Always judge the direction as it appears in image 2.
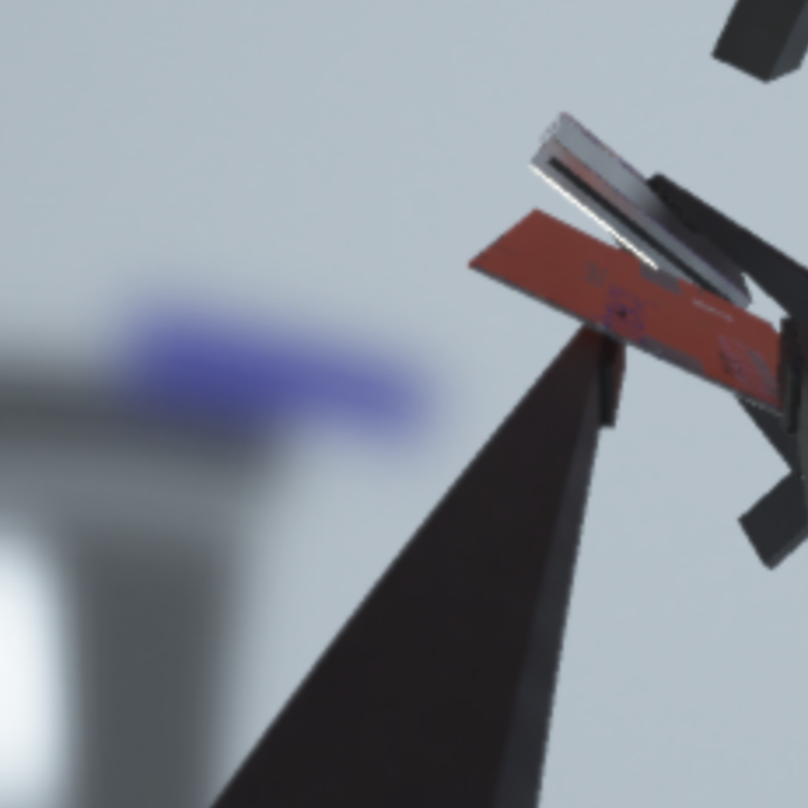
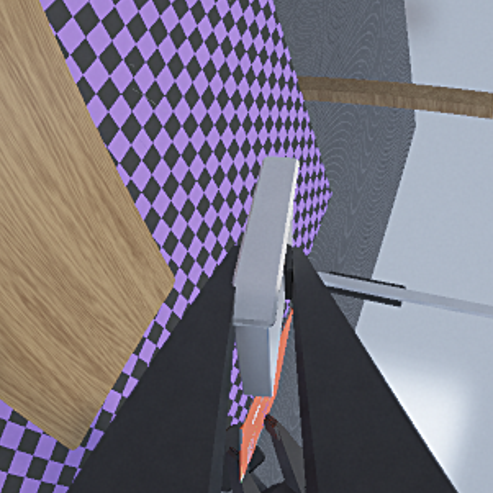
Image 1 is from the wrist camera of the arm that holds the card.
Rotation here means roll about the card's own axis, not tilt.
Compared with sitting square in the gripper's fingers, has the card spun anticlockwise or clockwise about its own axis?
anticlockwise
